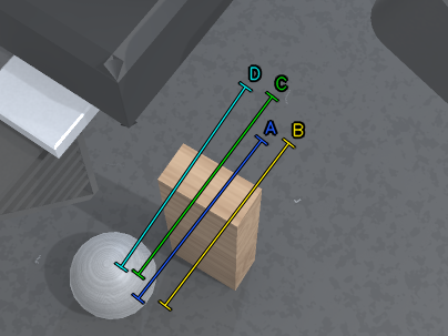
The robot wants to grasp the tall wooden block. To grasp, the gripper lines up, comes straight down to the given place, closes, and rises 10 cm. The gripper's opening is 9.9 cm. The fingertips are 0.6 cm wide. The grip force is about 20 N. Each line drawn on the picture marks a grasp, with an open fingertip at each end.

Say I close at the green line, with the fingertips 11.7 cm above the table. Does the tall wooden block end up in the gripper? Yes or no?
No
